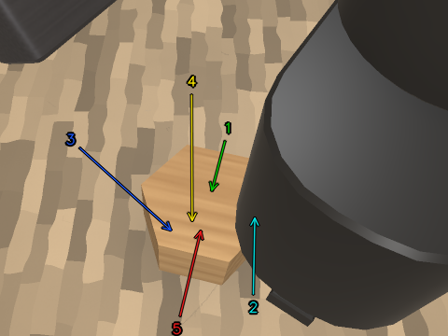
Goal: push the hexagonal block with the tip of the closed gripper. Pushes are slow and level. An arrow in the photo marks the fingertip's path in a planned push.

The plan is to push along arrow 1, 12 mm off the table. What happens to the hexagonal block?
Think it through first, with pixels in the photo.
The push goes from (225, 141) to (211, 190).
In the photo, it goes mostly down.
The center of mass is at (204, 214).
The push's line passes through the center of mass.
Pushing down, through the center of mass, slides it with almost no turn.
Answer: It slides along with almost no turn.
